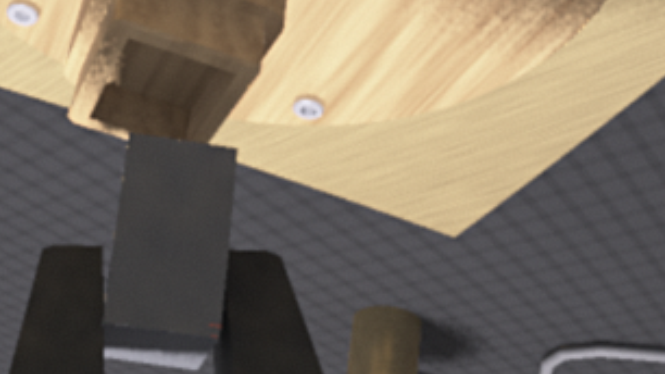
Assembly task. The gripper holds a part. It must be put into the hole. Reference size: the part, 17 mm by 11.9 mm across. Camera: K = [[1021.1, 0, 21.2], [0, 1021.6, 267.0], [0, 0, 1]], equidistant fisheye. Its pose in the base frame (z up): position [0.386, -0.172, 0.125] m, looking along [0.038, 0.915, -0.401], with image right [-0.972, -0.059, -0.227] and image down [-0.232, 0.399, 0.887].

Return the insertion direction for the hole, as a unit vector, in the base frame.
[0.00, 0.00, -1.00]
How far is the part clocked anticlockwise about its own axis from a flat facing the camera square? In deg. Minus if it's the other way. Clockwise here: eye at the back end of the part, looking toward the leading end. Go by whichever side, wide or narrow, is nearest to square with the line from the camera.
-3
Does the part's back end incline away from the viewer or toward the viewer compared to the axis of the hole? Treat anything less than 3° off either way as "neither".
Away
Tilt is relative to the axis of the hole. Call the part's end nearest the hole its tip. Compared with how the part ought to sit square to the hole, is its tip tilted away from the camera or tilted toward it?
Toward it
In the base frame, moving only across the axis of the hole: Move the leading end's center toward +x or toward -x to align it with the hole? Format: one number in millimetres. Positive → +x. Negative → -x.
3.7
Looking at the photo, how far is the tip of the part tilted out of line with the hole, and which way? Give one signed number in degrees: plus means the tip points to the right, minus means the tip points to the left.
-4°
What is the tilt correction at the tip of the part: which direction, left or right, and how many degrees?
Right, 4°
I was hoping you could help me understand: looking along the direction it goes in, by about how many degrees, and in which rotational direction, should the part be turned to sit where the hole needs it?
12° clockwise
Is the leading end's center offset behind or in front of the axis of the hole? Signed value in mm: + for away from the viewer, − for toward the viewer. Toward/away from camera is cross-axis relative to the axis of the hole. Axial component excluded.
2.9
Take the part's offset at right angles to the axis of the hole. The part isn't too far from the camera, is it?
Yes, it is.
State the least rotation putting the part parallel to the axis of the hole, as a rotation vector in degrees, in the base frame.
[8, 5, 0]
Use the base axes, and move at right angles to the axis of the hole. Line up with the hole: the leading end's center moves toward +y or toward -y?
-y
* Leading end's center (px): [175, 169]
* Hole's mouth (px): [158, 97]
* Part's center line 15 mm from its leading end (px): [160, 294]
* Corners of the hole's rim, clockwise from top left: [128, 37], [236, 74], [184, 148], [88, 118]
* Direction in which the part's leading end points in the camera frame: [0.16, -0.95, 0.27]
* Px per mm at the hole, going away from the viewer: 4.9
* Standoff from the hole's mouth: 7.5 mm
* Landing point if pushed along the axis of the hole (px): [185, 116]
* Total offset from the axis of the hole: 4.5 mm
